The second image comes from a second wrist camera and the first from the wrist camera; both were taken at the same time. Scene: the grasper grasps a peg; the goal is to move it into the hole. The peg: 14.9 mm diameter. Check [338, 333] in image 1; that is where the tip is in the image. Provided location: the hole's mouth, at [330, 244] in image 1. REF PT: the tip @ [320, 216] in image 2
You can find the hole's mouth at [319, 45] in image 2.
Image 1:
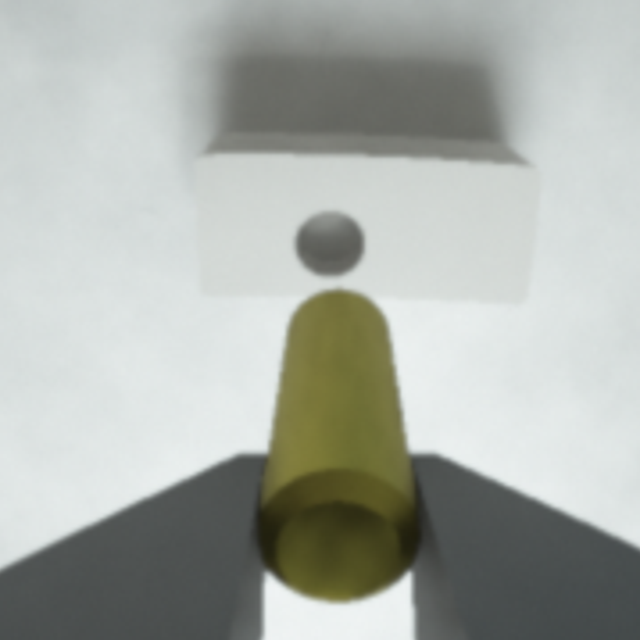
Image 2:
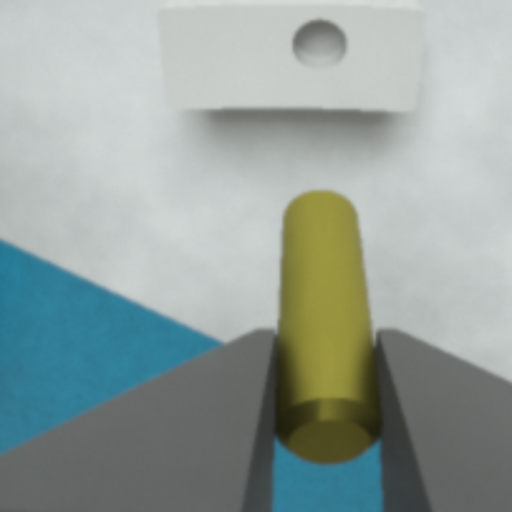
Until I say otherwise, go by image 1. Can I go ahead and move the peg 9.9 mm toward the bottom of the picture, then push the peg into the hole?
Yes. It's already straight, so go ahead.
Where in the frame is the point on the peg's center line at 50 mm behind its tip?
[338, 534]
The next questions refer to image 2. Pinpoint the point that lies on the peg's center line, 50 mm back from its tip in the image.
[328, 425]
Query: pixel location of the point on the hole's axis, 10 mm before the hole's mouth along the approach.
[319, 54]
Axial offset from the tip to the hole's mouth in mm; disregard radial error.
Unclear from this far: about 80 to 101 mm. A closer look would help.
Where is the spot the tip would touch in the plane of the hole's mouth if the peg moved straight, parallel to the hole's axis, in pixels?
[318, 74]
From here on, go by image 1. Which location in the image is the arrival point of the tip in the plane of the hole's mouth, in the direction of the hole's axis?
[331, 204]
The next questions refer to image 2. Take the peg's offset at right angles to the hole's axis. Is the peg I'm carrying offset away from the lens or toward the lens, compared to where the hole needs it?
It's offset away from the lens.
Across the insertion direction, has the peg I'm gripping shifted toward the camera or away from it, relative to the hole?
It has shifted away from the camera.
